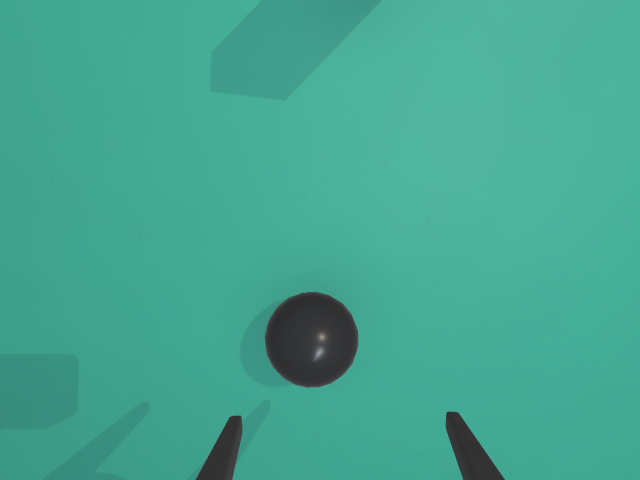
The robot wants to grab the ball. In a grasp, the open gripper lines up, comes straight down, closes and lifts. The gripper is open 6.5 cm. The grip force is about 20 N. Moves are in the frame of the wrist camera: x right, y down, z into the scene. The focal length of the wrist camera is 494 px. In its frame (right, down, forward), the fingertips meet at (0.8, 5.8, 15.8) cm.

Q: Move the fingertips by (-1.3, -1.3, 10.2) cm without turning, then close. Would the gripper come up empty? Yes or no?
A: No

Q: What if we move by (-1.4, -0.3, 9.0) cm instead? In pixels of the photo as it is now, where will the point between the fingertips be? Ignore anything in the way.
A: (307, 348)
